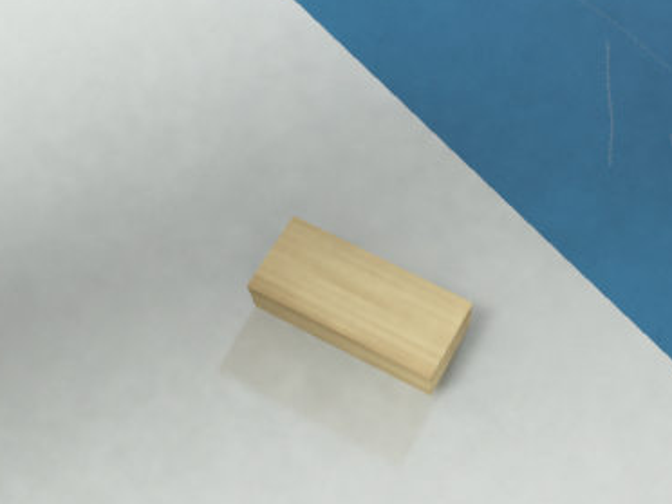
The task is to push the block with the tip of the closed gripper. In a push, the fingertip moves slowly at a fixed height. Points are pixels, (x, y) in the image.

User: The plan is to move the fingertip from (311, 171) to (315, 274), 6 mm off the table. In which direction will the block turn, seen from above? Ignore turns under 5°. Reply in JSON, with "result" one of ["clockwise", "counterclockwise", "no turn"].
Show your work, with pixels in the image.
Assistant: In the image, it goes mostly down.
The center of mass is at (361, 304).
The push's line passes left of the center of mass.
Pushing down, left of the center of mass, turns it counterclockwise.
Answer: {"result": "counterclockwise"}
